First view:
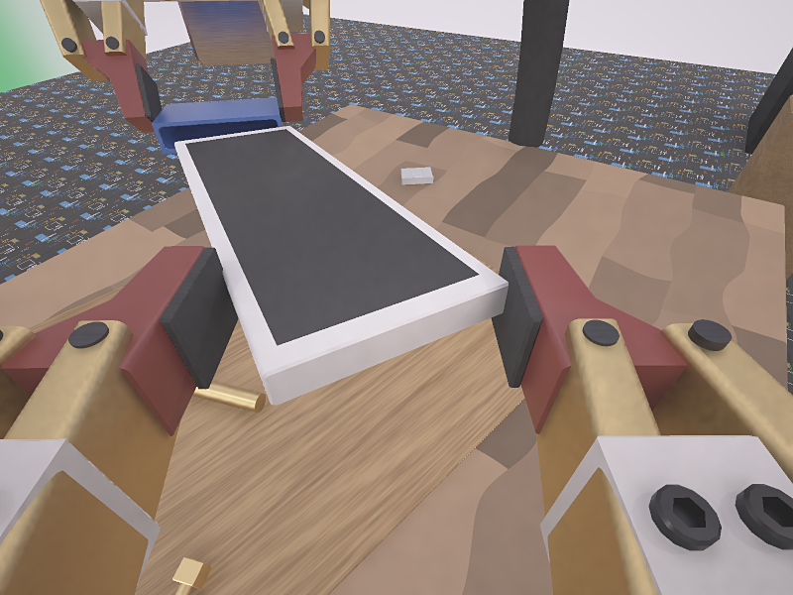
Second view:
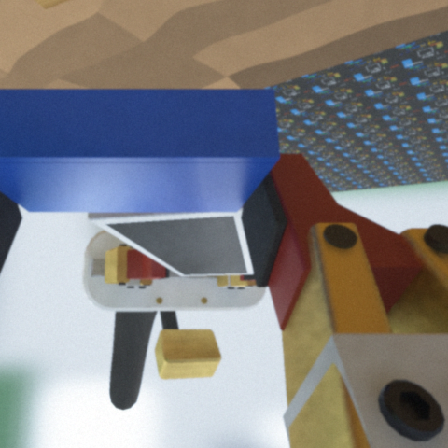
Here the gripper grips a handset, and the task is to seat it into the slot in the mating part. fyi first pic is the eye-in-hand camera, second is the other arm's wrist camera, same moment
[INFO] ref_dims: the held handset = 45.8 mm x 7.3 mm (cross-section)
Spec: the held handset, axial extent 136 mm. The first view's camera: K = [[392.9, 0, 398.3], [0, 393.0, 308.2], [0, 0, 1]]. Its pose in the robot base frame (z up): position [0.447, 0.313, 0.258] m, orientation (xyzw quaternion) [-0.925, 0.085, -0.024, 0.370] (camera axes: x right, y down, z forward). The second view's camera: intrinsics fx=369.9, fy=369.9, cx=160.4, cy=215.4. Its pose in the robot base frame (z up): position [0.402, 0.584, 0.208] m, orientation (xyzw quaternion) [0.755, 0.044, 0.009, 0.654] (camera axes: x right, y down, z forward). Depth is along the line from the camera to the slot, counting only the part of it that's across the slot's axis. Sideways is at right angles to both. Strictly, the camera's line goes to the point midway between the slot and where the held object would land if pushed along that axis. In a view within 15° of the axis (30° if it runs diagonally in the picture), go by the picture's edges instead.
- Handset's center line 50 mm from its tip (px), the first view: (269, 180)
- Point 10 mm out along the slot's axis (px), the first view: (219, 141)
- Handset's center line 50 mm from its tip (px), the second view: (192, 240)
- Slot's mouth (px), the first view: (221, 134)
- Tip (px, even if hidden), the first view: (237, 142)
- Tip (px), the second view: (162, 202)
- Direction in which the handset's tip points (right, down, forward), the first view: [-0.49, -0.53, 0.69]
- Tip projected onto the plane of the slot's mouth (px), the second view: (162, 188)
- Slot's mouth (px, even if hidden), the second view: (133, 188)

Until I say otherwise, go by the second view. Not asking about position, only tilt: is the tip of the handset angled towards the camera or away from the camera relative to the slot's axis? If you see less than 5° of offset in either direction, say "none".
none
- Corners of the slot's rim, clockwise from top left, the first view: (157, 127), (276, 119), (280, 140), (165, 149)
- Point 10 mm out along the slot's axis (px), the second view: (136, 200)
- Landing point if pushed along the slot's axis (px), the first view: (239, 133)

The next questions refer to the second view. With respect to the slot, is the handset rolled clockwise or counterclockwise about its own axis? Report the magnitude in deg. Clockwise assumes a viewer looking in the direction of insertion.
0°

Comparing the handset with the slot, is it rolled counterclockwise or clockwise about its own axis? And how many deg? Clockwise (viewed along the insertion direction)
0°

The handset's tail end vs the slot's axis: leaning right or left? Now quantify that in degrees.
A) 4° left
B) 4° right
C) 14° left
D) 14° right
D

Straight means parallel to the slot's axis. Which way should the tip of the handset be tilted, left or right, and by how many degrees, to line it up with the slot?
Right, 14 degrees
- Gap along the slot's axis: 13 mm
